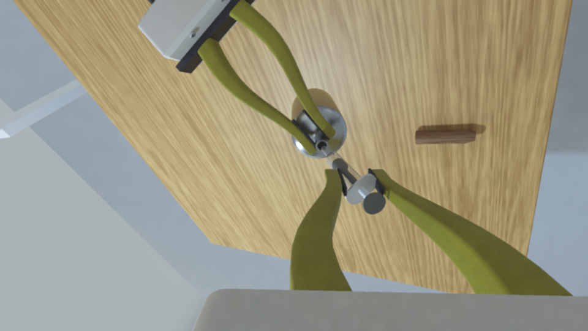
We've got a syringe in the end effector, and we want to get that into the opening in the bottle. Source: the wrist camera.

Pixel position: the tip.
[323, 148]

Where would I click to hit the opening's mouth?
[322, 145]

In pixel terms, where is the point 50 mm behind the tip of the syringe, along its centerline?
[349, 176]

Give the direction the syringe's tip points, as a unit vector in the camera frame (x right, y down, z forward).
[-0.20, -0.37, 0.90]

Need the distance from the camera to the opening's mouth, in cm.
22.4 cm

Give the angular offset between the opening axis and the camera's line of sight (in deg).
22°

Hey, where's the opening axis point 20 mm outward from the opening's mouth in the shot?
[324, 156]

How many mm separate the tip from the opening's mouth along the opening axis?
8.4 mm

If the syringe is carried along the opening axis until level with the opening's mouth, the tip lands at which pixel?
[322, 144]

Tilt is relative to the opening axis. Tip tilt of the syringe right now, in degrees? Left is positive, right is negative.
+12°

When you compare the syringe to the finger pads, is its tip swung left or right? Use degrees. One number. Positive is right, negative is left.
-14
